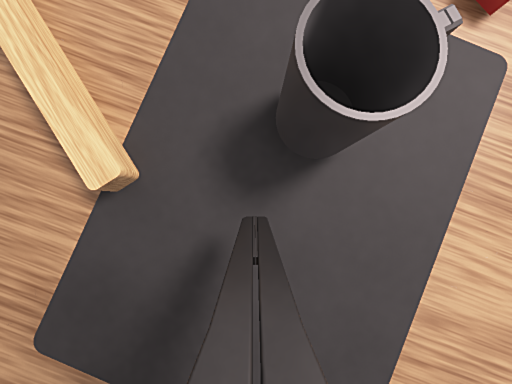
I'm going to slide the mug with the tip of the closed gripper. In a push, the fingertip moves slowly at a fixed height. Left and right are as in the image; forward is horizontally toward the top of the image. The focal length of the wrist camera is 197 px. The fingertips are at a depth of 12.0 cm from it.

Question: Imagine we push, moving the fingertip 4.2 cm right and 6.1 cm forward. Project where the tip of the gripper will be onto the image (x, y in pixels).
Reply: (322, 121)

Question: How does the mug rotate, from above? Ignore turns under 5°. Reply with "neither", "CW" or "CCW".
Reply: neither

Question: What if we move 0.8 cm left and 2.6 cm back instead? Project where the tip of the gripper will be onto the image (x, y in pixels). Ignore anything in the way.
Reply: (241, 262)
